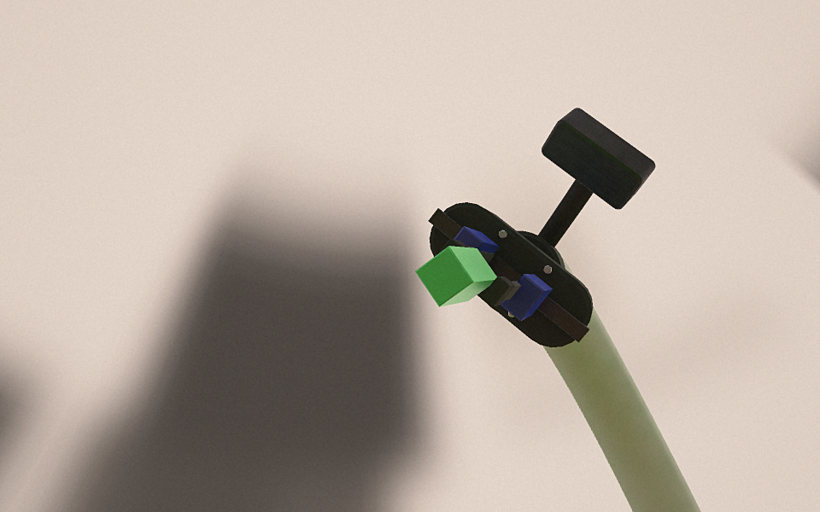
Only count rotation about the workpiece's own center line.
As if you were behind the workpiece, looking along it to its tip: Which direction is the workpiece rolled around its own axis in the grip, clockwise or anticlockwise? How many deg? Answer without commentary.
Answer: Anticlockwise, 15.9 degrees

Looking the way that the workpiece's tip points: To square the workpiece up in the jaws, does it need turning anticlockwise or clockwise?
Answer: Clockwise

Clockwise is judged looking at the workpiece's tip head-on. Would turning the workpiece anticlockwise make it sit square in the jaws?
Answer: Yes

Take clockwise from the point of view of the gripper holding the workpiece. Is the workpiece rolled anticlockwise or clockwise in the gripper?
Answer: Anticlockwise
